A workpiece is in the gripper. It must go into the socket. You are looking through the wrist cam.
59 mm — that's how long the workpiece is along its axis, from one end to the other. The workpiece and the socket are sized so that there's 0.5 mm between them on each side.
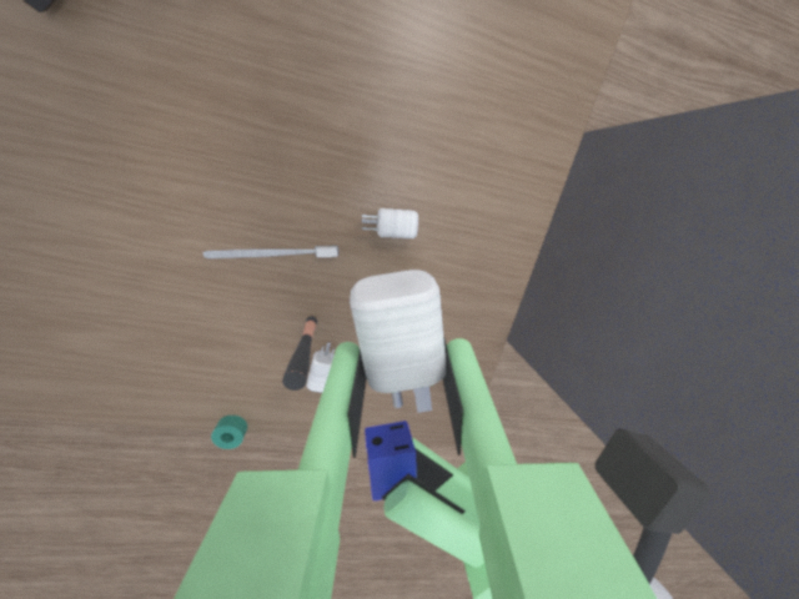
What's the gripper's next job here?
Swing the workpiece's rear end 6° right, pivoting on its leading end. Roll it 6° counterclockwise, as seen from its rear end. Move the workpiece 11.1 mm left and 2.9 mm to the far side. Then slide it straight in.

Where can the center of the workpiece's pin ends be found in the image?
(411,402)

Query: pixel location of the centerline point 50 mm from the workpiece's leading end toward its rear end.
(395,304)

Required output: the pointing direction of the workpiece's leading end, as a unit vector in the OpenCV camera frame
[0.13, 0.89, 0.43]

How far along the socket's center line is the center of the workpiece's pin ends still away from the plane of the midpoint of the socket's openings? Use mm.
25.1 mm

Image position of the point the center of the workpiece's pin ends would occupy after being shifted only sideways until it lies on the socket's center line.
(386,399)

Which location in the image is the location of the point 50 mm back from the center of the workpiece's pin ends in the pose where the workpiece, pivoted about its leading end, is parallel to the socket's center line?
(409,302)

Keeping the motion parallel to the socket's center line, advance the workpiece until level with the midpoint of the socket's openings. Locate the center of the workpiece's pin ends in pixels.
(411,442)
